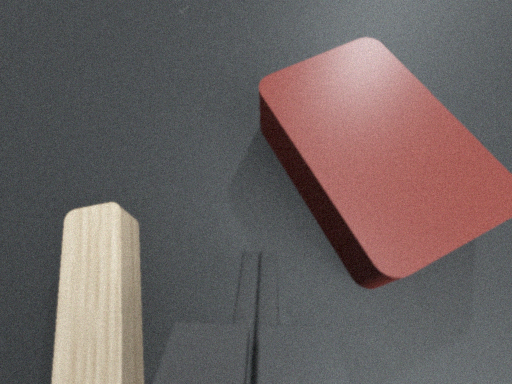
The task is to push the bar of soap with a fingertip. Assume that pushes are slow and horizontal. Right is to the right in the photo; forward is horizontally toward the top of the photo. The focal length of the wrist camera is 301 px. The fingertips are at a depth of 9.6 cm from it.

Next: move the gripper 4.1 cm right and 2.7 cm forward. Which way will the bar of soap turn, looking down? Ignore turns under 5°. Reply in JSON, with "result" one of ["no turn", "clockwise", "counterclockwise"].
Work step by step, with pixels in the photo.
The push goes from (260, 277) to (376, 198).
In the photo, it goes mostly right.
The center of mass is at (367, 153).
The push's line passes below the center of mass.
Pushing right, below the center of mass, turns it counterclockwise.
Answer: {"result": "counterclockwise"}
